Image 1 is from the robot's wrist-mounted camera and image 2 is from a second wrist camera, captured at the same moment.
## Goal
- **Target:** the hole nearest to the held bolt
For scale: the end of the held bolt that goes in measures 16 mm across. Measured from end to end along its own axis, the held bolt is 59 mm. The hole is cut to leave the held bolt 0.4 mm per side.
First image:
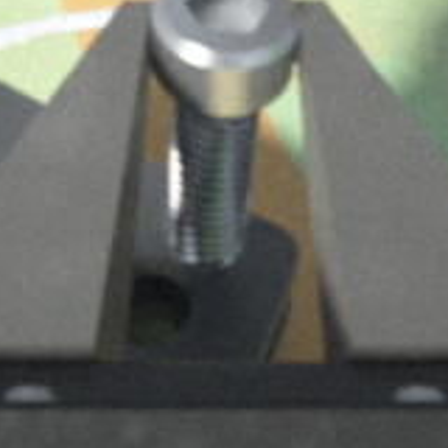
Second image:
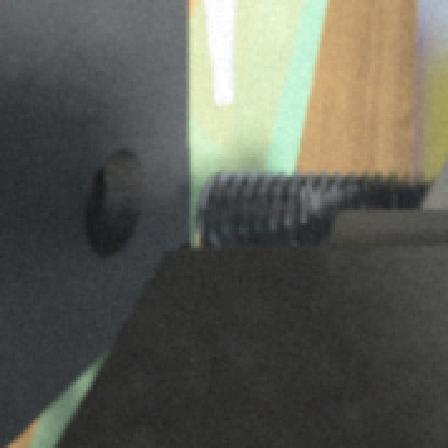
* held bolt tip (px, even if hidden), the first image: (205, 233)
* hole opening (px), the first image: (150, 298)
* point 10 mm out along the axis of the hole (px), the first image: (150, 269)
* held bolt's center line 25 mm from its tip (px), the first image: (213, 146)
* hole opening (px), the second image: (117, 202)
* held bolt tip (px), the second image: (211, 214)
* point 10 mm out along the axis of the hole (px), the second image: (179, 201)
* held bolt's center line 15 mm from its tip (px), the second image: (295, 214)
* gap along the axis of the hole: 10.5 mm
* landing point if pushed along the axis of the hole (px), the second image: (152, 215)
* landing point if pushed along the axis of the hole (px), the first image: (203, 263)
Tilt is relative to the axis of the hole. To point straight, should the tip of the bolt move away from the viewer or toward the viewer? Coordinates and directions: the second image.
away
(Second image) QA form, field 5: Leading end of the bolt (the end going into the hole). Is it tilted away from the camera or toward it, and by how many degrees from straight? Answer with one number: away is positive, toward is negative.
-3°
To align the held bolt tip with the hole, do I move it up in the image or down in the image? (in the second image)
up
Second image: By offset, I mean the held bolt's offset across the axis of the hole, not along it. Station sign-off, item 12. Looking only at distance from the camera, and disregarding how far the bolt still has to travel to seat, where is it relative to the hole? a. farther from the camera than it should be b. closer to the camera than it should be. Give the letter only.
a
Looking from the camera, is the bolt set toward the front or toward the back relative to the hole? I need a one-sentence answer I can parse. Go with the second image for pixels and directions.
It is set toward the back.
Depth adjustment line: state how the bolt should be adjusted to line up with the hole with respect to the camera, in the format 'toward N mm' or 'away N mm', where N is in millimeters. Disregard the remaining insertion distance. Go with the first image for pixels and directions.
toward 6.3 mm
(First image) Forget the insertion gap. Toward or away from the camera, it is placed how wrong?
Too far away from the camera
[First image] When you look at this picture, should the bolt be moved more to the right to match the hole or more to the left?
left
